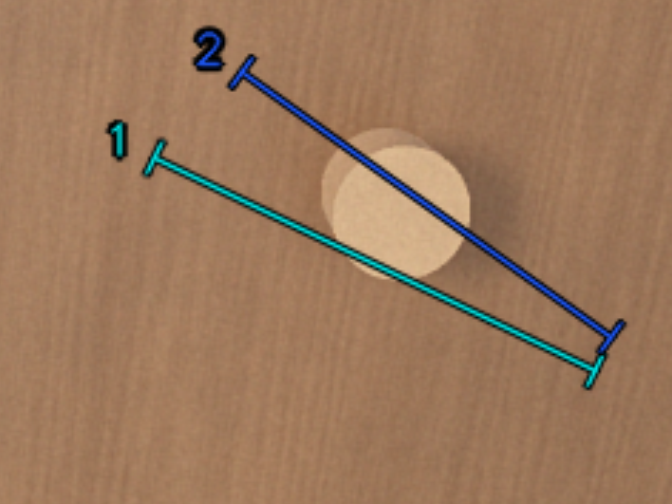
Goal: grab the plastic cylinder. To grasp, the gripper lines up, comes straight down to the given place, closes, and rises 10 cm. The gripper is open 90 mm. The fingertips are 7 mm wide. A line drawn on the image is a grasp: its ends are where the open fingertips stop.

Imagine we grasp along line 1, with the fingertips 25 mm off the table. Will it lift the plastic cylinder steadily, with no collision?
No.
